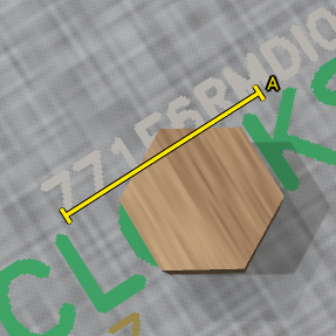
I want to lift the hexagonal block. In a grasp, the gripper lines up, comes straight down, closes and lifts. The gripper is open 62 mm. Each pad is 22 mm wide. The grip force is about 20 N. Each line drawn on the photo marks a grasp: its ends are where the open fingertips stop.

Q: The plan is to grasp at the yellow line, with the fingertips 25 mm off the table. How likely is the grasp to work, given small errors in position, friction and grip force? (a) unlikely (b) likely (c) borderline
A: b
